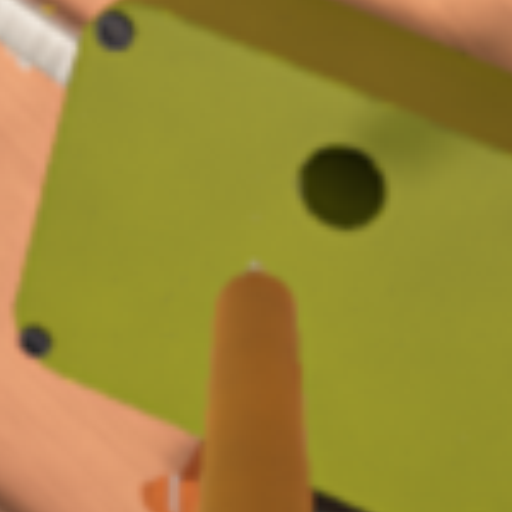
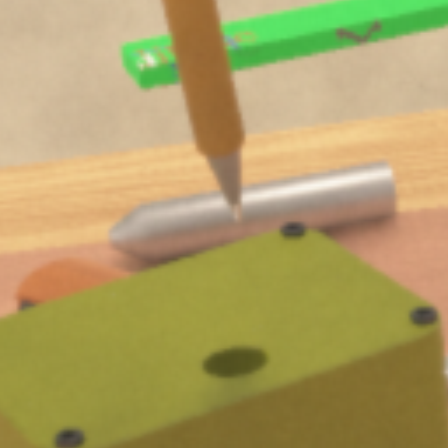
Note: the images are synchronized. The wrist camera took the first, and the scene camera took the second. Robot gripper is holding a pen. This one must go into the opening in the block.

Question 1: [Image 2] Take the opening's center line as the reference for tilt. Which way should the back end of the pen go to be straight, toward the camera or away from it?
Away from the camera, by 20°.
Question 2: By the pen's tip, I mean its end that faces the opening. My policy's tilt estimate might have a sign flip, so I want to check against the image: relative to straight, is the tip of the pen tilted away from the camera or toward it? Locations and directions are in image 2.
The tip is tilted away from the camera.
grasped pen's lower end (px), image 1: [255, 264]
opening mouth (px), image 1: [341, 189]
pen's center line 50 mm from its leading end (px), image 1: [255, 390]
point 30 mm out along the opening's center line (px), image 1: [284, 279]
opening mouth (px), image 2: [235, 360]
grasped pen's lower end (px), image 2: [238, 220]
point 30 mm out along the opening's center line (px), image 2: [218, 222]
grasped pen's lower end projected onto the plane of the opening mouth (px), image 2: [254, 353]
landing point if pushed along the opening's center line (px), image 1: [313, 178]
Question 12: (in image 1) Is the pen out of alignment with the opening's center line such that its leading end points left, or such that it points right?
left
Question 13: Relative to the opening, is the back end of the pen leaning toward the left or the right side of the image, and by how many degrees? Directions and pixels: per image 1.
Toward the right side, 17 degrees
